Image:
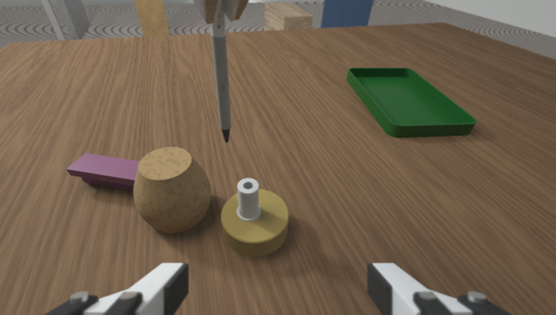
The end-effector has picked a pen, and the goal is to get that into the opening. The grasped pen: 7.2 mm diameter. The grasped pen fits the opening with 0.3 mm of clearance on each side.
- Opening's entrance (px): [248, 185]
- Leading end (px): [227, 146]
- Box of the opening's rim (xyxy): [242, 181, 253, 189]
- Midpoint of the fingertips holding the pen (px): [216, 12]
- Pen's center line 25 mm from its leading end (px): [224, 114]
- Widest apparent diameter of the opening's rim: 10 px
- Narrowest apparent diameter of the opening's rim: 7 px
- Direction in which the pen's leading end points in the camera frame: [-0.06, 0.77, 0.63]
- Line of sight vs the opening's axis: 44°
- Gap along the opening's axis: 34.9 mm
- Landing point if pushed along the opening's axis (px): [230, 183]
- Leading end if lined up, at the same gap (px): [246, 148]

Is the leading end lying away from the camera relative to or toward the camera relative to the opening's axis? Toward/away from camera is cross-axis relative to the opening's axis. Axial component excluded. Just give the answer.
Away

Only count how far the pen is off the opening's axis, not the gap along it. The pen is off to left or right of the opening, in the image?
Left

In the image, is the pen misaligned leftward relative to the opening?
Yes
